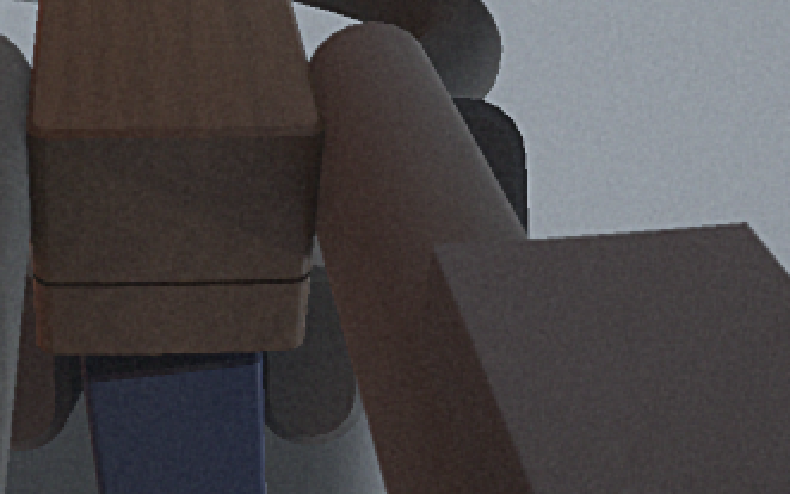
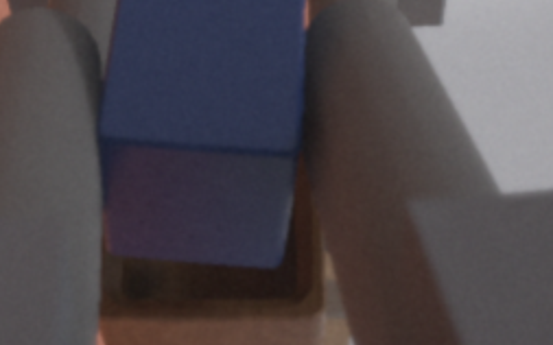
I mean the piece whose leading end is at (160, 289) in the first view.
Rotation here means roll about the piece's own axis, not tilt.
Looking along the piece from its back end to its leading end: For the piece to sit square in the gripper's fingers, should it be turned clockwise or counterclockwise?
counterclockwise
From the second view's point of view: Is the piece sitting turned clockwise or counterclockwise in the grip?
clockwise
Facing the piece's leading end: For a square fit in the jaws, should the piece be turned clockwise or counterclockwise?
clockwise
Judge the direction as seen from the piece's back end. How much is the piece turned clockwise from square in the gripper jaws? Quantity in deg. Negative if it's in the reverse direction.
8
